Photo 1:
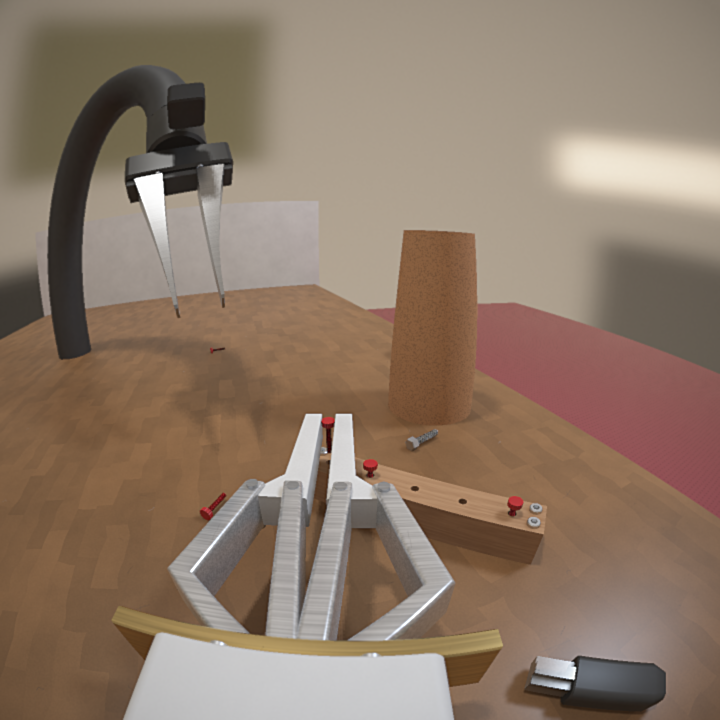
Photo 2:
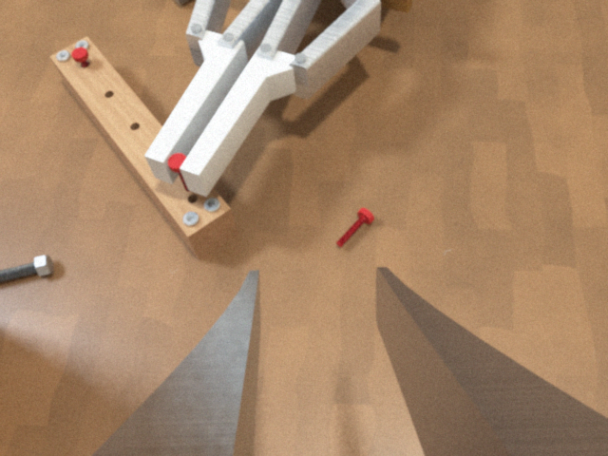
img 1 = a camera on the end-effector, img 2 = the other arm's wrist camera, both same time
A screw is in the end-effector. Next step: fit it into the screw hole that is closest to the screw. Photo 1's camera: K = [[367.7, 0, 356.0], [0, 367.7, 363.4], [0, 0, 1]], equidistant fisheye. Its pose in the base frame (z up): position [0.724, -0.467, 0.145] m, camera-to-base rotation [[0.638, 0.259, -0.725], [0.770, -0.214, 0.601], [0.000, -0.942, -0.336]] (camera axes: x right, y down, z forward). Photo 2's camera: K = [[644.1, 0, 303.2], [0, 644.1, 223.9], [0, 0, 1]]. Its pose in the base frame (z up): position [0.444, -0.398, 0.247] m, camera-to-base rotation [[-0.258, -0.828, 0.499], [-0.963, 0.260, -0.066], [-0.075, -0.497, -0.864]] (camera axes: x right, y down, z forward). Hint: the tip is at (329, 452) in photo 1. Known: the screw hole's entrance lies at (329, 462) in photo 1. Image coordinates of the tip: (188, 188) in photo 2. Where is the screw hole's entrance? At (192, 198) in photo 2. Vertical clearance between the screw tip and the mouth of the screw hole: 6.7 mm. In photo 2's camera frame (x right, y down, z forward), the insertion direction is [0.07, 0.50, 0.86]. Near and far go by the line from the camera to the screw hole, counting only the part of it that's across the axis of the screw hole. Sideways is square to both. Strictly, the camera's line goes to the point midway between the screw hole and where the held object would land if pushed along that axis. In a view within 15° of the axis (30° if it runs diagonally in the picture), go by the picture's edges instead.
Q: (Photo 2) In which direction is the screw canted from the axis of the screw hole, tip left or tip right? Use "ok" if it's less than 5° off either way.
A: ok
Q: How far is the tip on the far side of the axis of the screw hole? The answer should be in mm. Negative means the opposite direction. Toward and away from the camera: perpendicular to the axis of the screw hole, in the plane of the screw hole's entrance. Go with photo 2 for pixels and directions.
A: 0.4
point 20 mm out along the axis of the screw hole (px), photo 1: (328, 429)
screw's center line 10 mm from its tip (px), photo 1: (328, 435)
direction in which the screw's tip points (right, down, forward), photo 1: [0.00, 0.94, 0.34]
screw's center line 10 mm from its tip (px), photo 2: (182, 174)
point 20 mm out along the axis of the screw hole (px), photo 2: (180, 170)
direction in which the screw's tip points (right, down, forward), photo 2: [0.08, 0.50, 0.86]
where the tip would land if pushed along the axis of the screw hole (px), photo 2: (192, 197)
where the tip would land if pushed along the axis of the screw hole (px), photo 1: (329, 462)
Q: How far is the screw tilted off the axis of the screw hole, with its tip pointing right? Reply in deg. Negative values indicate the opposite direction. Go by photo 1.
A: 0
